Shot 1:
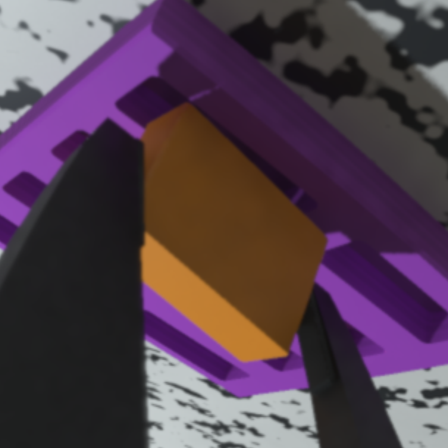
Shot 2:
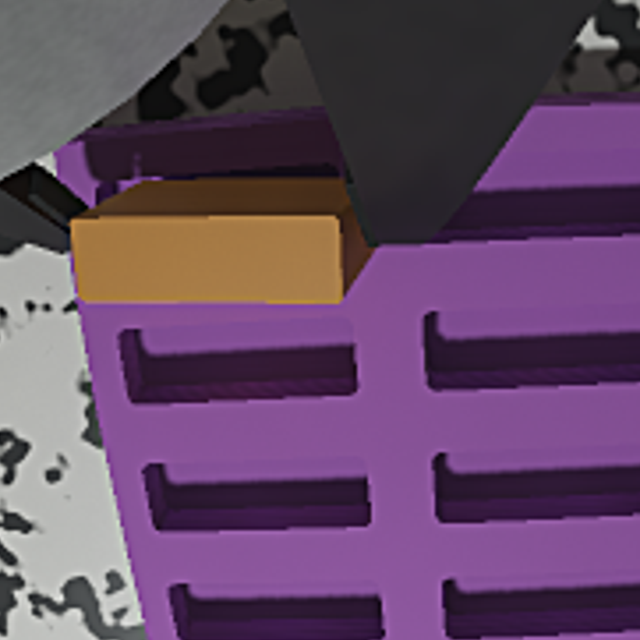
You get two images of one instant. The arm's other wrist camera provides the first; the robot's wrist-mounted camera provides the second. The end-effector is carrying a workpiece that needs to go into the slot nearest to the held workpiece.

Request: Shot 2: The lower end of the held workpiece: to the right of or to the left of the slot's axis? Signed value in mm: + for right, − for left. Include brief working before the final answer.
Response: Leading end at (253, 216), slot at (217, 214)
Gap along the axis ≈ 2.0 mm
Pushed straight in, it lands at (256, 213)
Its miss has a component of 39.1 px right
Scale that way ≈ 5.45 px/mm
Offset = 39.1 / 5.45 = 7.2 mm
Final answer: 7.2

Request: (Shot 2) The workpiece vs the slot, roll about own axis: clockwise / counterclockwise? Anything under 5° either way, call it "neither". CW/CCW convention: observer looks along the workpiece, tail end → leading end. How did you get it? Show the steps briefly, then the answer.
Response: Across its leading end, its midline runs from (251, 178) to (256, 253)
Matched to the slot, that would run from (249, 178) to (258, 253)
So it's rolled about 3° clockwise
Final answer: neither

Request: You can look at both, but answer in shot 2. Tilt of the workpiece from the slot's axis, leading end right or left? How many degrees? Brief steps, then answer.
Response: Leading end at (253, 216)
20 mm back along its center line: (218, 245)
If it were straight, that would be at (228, 245)
The difference has a component of 10.3 px left
At about 6.12 px/mm, that's 10.3 / 6.12 = 1.7 mm
Its tail end leans asin(1.7 / 20) = 5° that way, so its leading end points right
Final answer: 5° right

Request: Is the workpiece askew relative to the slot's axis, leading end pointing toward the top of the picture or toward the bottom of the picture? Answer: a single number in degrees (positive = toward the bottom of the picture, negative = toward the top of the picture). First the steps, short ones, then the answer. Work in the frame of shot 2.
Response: Leading end at (253, 216)
20 mm back along its center line: (218, 245)
If it were straight, that would be at (228, 245)
The difference has a component of 0.0 px toward the top of the picture
At about 6.14 px/mm, that's 0.0 / 6.14 = 0.0 mm
Its tail end leans asin(0.0 / 20) = 0° that way
Final answer: 0
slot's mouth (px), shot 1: (219, 155)
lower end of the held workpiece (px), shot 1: (241, 183)
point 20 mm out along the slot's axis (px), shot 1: (188, 236)
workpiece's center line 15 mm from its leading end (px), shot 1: (215, 240)
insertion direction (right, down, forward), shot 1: [0.34, -0.80, 0.50]
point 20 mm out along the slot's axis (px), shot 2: (188, 243)
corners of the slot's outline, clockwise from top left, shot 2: (93, 183), (338, 162), (345, 248), (105, 265)
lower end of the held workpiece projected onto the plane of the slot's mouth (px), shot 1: (243, 176)
